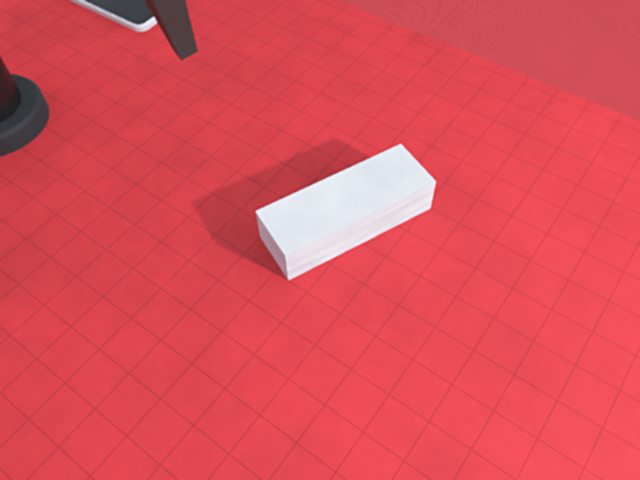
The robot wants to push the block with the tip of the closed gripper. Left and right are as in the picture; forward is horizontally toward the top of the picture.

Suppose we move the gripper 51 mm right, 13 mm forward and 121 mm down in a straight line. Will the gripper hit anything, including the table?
No.
